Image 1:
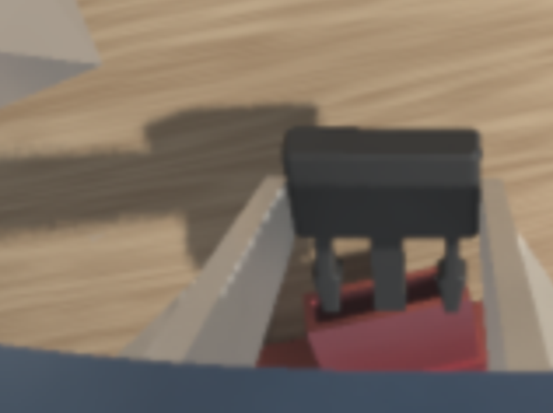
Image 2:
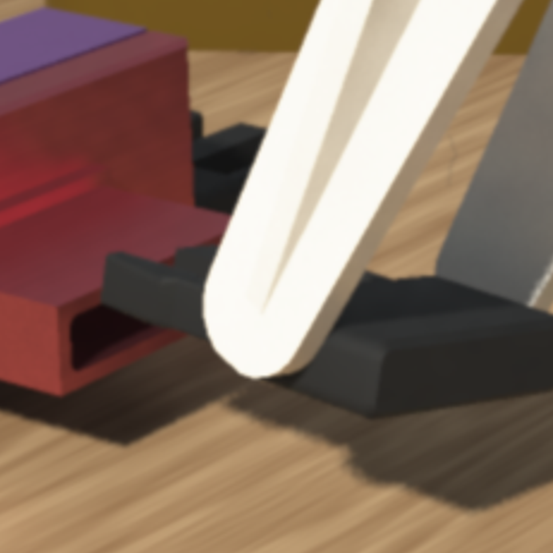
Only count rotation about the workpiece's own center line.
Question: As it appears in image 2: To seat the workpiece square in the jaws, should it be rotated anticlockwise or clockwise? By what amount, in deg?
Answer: 0°
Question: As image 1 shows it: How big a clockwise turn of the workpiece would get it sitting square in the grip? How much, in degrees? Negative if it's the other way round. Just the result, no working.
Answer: 0
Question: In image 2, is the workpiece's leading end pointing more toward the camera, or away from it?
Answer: Away
